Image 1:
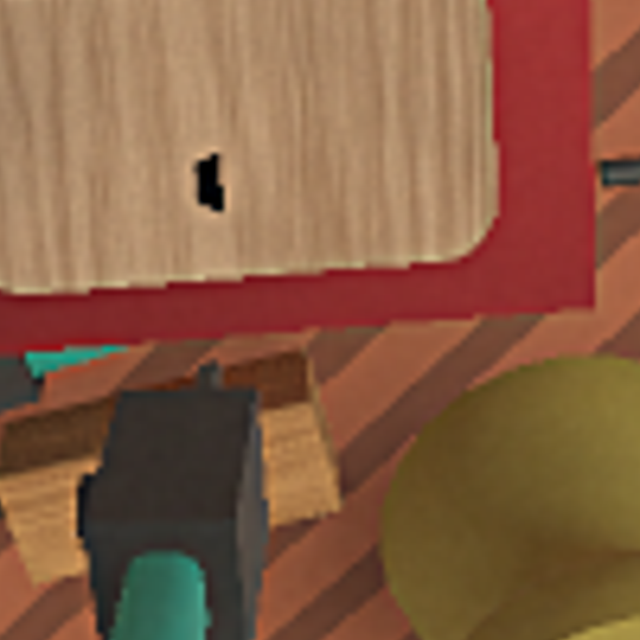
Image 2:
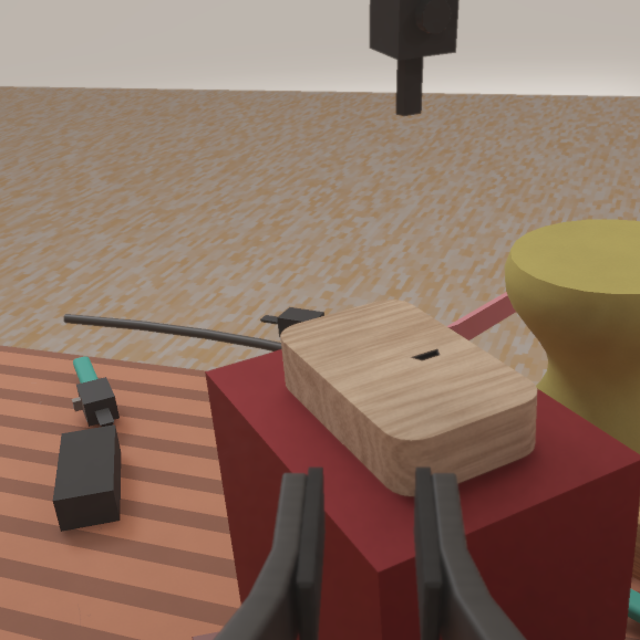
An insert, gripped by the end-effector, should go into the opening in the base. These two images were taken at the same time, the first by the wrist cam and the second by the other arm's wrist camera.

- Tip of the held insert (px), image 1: (211, 386)
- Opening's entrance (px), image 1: (208, 183)
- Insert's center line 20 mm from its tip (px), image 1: (189, 489)
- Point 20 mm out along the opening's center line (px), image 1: (207, 240)
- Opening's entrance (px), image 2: (427, 355)
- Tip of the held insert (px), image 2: (410, 113)
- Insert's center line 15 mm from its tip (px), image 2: (412, 48)
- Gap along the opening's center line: 6.54 cm
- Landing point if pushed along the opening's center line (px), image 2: (417, 356)
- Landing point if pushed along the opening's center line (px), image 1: (212, 164)

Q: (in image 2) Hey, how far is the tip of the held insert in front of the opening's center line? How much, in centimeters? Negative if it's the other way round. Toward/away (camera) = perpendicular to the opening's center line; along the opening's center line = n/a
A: 0.07

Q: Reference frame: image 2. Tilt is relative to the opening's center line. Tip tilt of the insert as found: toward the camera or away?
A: As found, the tip is tilted 4° away from the camera.

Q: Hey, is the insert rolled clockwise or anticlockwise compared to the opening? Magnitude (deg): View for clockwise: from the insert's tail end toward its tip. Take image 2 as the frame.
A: 0°

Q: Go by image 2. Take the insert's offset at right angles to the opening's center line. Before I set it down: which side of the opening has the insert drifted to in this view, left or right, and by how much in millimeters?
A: Left, 2.7 millimeters

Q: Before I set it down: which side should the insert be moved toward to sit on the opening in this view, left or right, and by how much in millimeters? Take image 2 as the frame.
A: Right, 2.7 millimeters

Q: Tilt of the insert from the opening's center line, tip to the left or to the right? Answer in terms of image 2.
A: Left

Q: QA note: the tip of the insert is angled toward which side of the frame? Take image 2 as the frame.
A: Left
